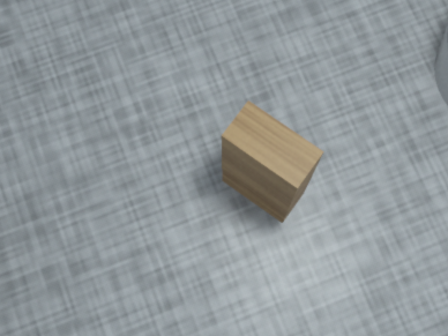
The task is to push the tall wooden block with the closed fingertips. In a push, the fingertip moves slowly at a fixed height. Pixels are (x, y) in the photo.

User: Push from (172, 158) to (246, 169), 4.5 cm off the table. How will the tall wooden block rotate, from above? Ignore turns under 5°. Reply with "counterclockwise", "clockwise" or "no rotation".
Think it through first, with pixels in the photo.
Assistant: In the photo, it goes mostly right.
The center of mass is at (267, 168). Projected to the push's height, it's at (265, 173).
The push's line passes through the center of mass.
Pushing right, through the center of mass, slides it with almost no turn.
Answer: no rotation
